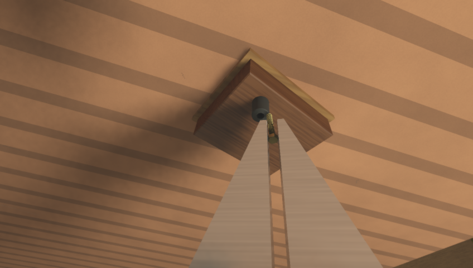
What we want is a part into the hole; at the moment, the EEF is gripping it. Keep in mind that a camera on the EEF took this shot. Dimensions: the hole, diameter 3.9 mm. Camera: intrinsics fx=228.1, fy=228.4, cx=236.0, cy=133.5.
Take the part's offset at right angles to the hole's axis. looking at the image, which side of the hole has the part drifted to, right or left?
right

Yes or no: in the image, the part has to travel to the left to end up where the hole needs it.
Yes

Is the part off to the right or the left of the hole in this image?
The right

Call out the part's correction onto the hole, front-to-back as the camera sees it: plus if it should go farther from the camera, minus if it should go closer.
+1.4 mm

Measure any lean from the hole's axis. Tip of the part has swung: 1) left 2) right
1
